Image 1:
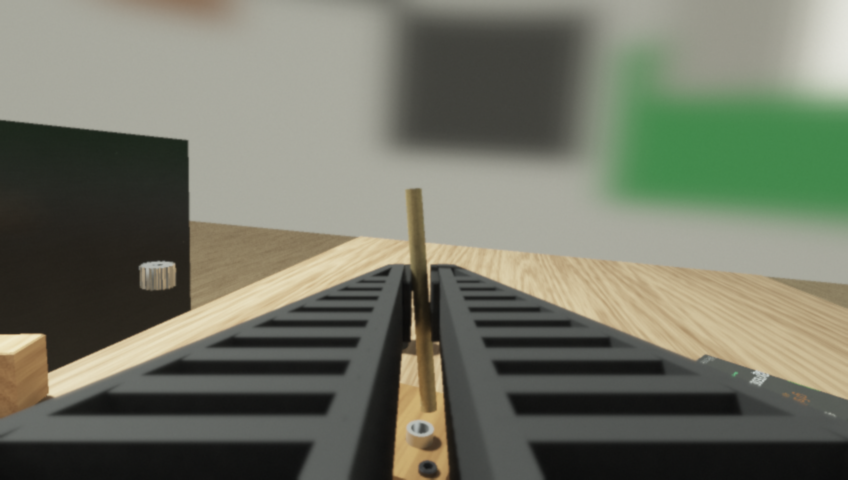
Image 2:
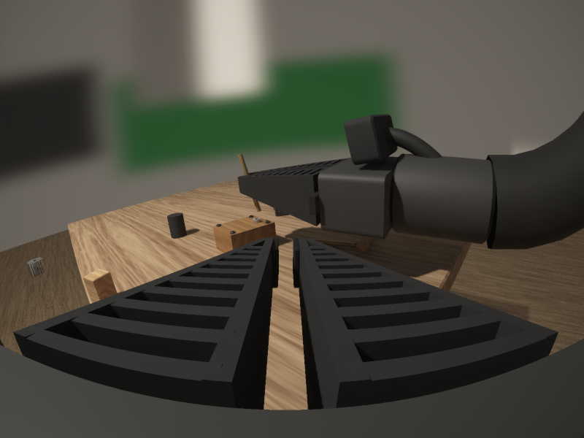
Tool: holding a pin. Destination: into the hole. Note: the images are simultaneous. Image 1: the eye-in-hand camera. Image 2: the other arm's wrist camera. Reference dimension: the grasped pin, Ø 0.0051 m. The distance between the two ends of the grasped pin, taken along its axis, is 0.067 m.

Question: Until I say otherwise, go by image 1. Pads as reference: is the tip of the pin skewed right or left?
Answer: Right

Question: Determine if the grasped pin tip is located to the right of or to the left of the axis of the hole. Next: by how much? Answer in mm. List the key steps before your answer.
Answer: Tip at [428, 409], hole at [420, 428]
Gap along the axis ≈ 8.7 mm
Pushed straight in, it lands at [426, 436]
Its miss has a component of 7.3 px right
Scale that way ≈ 3.24 px/mm
Offset = 7.3 / 3.24 = 2.3 mm
So: Right, 2.3 mm

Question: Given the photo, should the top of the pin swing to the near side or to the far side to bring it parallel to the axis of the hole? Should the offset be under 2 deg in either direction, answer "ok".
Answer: Near side

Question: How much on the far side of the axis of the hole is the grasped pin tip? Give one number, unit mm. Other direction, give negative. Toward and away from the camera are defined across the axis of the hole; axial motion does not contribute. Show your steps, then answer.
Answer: Image 1: tip at [428, 409], hole at [420, 428]
Image 2: tip at [259, 211], hole at [256, 218]
Let g be the gap along the axis, d the offset away from image 1's camera, and s the offset to the right in image 1
s ≈ 2.3 mm
In image 1 it looks 5.3 mm out along the axis: 0.84 g + 0.54 d = 5.3
In image 2 it looks 4.3 mm across the axis (right is positive): -0.72 d + 0.69 s = 4.3
Solving: g = 8.7 mm, d = -3.8 mm
So: -3.8

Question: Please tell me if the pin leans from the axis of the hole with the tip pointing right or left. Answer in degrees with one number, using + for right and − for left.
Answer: 8

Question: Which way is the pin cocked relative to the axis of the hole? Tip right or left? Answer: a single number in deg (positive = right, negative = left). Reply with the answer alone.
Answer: 8
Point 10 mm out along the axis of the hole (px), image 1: [422, 398]
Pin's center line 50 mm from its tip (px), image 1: [417, 244]
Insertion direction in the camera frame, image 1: [-0.06, 0.99, 0.15]
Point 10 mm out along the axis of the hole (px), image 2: [255, 210]
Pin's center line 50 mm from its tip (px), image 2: [244, 169]
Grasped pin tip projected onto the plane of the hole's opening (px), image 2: [260, 218]

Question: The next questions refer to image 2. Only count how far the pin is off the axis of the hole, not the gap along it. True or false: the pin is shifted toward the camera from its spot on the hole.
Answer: True

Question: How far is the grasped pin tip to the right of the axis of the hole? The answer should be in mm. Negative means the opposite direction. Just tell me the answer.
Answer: 4.3

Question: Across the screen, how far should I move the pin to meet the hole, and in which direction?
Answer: 4.3 mm to the left
